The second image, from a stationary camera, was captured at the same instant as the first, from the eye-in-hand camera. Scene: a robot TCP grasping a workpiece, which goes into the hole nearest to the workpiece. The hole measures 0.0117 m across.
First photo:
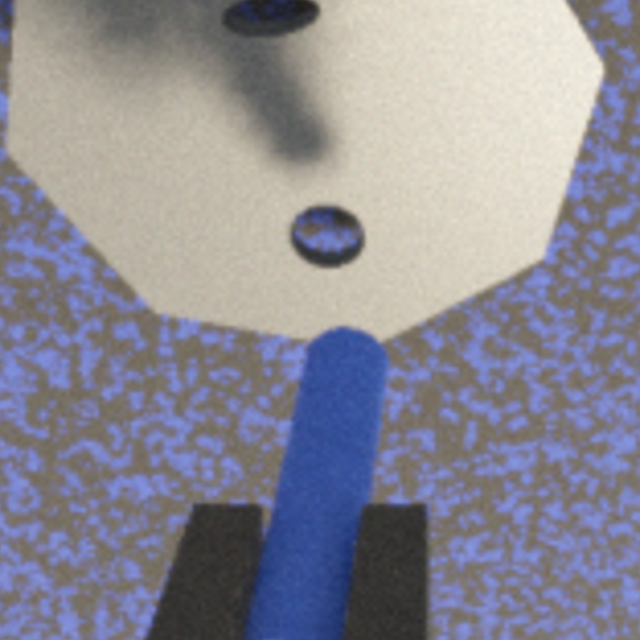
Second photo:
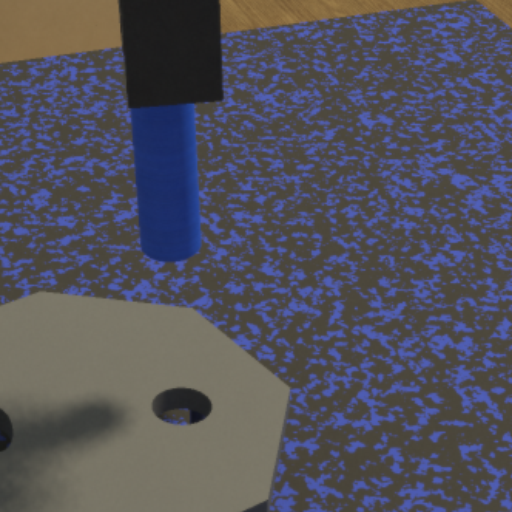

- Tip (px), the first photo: (347,361)
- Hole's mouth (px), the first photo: (327,236)
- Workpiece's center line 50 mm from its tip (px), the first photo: (302,617)
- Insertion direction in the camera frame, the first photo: [-0.10, -0.65, 0.75]
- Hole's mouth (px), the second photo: (181,406)
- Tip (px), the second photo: (171,243)
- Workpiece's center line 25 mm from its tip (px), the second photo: (163,129)
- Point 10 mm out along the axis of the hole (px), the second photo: (182,363)
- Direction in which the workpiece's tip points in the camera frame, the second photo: [0.07, 0.85, 0.52]
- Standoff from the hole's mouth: 34.1 mm
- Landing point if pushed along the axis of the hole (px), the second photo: (170,394)
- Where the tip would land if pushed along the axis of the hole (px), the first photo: (352,225)
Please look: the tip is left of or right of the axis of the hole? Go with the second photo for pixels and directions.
Left
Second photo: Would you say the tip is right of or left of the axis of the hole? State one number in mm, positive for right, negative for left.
-2.1
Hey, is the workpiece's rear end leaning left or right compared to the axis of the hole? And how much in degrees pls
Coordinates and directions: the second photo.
Left, 3°
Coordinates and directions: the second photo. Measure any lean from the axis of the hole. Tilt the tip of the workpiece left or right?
Left
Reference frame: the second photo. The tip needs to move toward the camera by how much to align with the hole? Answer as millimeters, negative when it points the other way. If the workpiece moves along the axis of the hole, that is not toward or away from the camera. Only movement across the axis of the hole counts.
3.7
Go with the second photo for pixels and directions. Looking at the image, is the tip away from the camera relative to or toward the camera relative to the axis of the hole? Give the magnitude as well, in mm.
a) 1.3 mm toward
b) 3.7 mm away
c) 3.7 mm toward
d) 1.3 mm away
b
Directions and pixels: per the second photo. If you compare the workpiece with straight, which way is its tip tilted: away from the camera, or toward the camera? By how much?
Away from the camera, 4 degrees
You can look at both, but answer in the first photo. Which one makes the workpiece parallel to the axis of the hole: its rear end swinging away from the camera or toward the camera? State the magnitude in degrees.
Away, 3°
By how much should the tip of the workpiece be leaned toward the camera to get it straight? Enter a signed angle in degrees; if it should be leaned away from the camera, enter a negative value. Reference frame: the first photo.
3°
